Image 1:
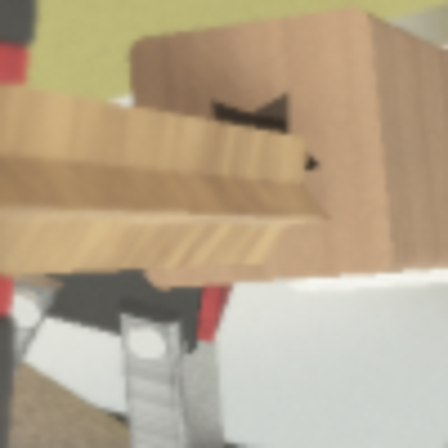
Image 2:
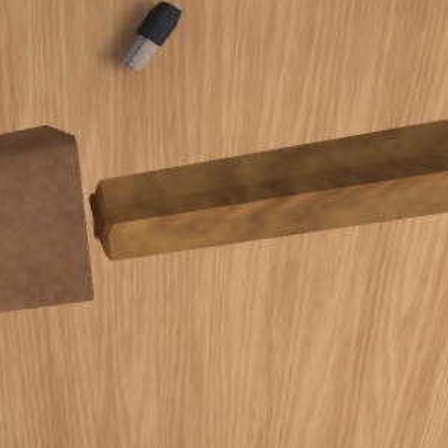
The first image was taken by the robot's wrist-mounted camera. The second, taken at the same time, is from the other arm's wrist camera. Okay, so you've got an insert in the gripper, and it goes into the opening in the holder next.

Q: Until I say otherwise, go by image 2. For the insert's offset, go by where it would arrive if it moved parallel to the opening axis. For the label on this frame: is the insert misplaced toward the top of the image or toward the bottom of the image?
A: Bottom
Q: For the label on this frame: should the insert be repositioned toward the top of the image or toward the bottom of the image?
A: Top
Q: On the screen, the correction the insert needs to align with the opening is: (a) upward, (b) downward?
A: (a) upward
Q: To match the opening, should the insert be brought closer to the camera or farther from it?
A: Farther
